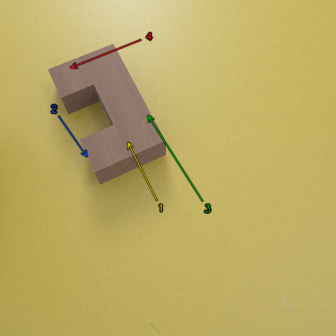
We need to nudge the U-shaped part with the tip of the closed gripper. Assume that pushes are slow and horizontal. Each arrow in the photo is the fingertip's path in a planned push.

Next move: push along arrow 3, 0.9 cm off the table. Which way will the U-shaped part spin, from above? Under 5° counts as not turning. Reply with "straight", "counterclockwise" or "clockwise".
counterclockwise

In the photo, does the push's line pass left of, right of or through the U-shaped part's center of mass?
Right of it

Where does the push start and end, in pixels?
From (202, 200) to (148, 116)
